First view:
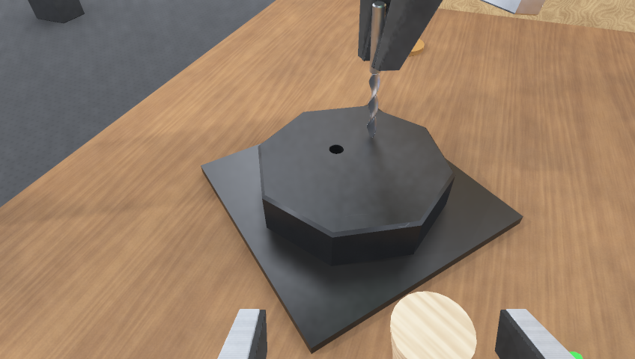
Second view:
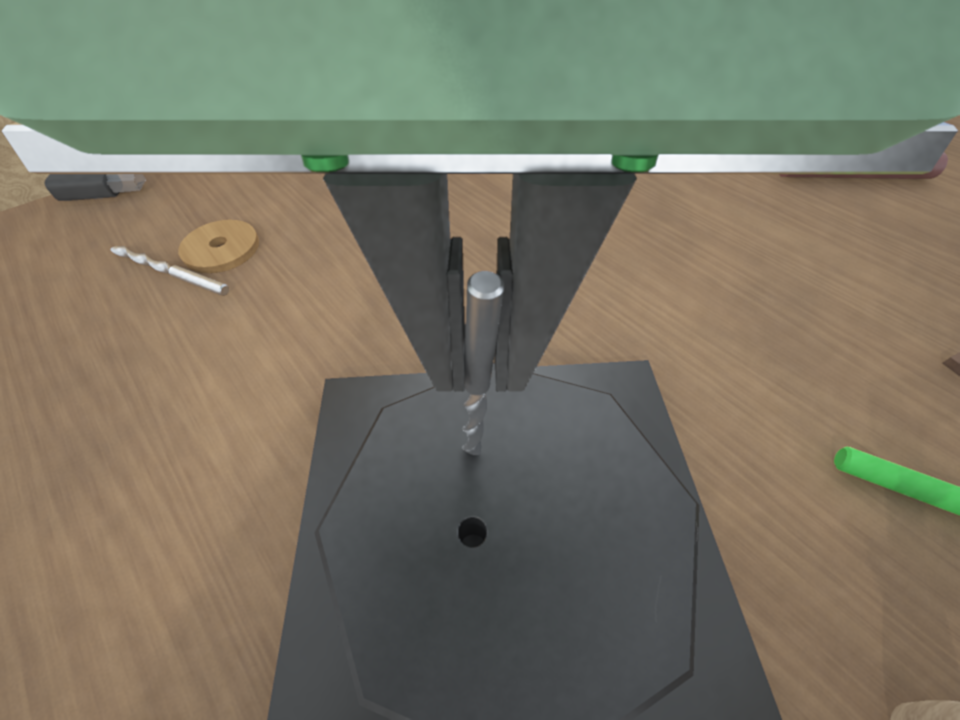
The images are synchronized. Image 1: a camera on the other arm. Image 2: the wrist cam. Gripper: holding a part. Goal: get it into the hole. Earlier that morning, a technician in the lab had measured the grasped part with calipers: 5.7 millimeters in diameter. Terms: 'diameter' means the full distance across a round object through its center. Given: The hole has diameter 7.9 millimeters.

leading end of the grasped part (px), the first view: (371, 134)
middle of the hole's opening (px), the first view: (336, 149)
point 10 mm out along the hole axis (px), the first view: (336, 134)
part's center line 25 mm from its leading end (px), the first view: (373, 97)
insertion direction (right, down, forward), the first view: [0.01, 0.73, 0.69]
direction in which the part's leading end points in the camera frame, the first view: [0.06, 0.67, 0.74]
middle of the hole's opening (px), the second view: (472, 531)
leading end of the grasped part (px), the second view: (471, 449)
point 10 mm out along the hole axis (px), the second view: (471, 520)
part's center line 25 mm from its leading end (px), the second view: (474, 414)
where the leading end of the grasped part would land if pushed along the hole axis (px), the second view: (471, 452)
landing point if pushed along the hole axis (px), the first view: (371, 136)
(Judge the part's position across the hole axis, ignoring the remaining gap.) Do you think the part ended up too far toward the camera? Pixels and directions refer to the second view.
No
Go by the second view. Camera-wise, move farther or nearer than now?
Nearer
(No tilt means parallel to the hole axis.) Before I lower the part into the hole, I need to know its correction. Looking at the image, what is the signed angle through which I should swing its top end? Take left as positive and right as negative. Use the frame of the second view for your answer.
2°
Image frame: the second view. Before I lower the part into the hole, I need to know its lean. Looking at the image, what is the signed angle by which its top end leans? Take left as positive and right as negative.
-2°
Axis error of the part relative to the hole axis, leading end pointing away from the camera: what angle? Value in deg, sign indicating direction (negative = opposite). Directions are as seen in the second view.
5
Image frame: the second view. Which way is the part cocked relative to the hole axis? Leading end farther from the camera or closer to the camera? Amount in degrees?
5 deg farther
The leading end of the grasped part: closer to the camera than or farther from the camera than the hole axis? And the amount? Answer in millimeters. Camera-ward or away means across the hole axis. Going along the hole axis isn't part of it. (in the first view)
13.4 mm farther
